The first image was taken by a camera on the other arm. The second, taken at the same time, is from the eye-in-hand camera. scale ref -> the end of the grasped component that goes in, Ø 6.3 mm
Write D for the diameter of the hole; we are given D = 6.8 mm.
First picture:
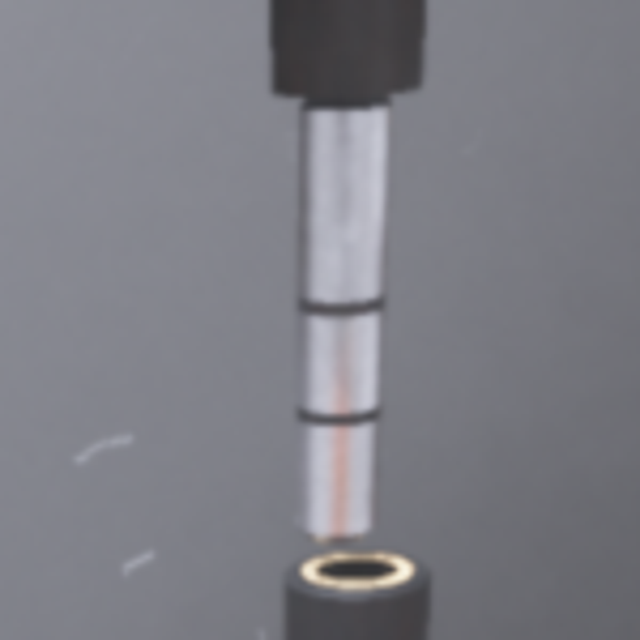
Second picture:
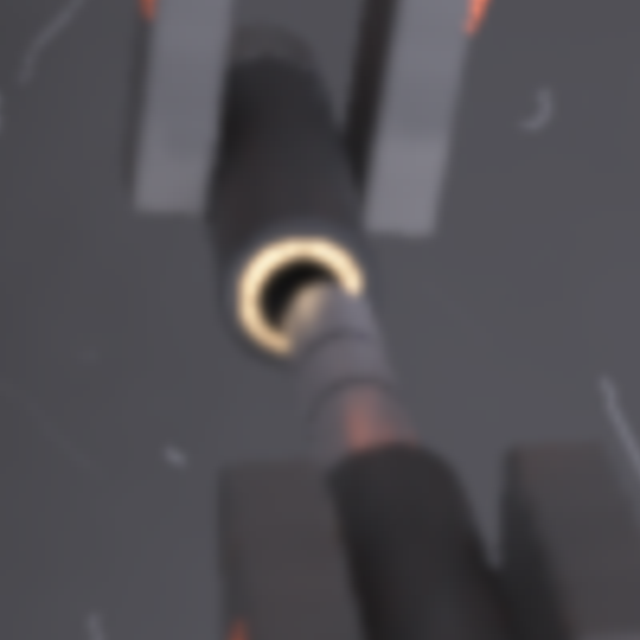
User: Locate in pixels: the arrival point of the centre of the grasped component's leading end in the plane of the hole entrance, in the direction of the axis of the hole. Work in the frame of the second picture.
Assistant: [322, 303]
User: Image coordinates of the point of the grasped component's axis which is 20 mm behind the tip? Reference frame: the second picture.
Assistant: [364, 445]
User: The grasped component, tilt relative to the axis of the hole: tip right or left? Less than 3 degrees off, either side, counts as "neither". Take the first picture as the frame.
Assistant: neither
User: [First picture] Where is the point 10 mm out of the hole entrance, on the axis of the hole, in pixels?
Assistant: [360, 438]
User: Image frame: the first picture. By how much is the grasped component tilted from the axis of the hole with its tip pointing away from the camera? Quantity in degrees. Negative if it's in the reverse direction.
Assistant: +4
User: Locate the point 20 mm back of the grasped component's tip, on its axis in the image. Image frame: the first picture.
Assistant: [342, 253]
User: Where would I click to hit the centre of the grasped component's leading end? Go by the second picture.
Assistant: [327, 321]
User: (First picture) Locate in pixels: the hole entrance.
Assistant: [357, 570]
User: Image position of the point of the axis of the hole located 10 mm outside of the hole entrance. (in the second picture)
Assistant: [314, 363]
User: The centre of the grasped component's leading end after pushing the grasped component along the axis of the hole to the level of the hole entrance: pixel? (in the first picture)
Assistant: [335, 570]
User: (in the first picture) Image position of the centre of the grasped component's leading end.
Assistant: [335, 533]
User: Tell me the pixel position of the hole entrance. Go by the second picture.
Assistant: [300, 297]
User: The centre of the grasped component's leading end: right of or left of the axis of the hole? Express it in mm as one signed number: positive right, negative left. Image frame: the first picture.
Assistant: -2
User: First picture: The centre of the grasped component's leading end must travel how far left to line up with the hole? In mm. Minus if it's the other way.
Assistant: -2
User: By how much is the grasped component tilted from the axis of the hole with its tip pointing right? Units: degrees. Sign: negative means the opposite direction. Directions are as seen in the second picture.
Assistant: -1
